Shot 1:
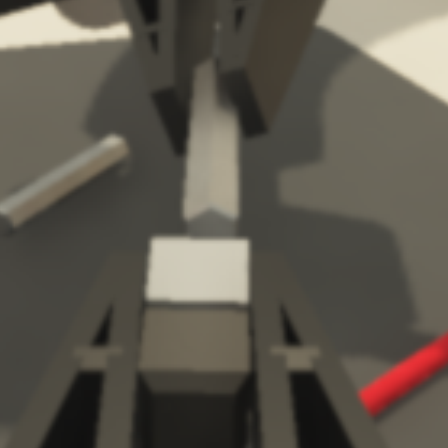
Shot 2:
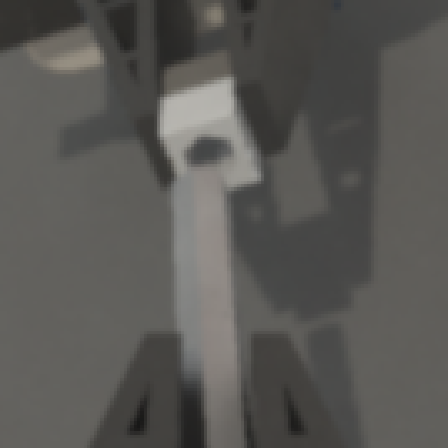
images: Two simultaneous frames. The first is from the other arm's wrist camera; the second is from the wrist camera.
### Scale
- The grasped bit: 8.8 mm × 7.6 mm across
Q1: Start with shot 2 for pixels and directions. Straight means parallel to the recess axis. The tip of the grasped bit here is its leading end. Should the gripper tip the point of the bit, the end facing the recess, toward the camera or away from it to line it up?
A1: Away from it
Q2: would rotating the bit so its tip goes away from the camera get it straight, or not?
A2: yes
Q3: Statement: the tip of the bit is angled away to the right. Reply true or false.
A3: false
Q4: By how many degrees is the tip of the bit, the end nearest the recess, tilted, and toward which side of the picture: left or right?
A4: 3.1° to the left
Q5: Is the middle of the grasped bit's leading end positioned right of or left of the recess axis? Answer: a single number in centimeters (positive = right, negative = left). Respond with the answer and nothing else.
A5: -0.2
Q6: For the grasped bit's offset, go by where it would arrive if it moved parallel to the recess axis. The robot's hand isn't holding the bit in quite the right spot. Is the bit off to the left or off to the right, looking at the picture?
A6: It's off to the left.
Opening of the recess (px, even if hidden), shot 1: (199, 277)
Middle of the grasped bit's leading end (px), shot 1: (211, 231)
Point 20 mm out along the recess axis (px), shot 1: (203, 185)
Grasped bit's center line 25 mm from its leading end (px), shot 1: (213, 150)
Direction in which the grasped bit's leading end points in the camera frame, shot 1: [-0.03, 0.28, -0.96]
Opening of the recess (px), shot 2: (210, 158)
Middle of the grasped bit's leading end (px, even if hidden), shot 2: (200, 184)
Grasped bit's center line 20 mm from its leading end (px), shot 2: (206, 283)
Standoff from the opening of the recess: 0.8 cm
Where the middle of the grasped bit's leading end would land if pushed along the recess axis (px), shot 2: (200, 155)
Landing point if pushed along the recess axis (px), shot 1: (209, 272)
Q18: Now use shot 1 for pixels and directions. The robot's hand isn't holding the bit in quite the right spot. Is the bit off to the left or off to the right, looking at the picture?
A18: It's off to the right.
